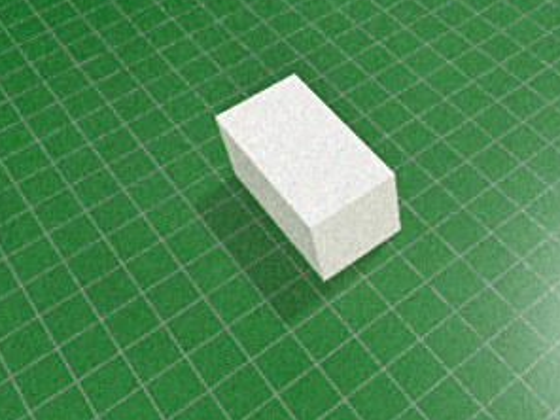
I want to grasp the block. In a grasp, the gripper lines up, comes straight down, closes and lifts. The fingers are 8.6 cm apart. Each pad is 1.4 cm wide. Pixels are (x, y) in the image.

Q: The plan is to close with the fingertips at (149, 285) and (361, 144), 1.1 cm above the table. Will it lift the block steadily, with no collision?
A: Yes
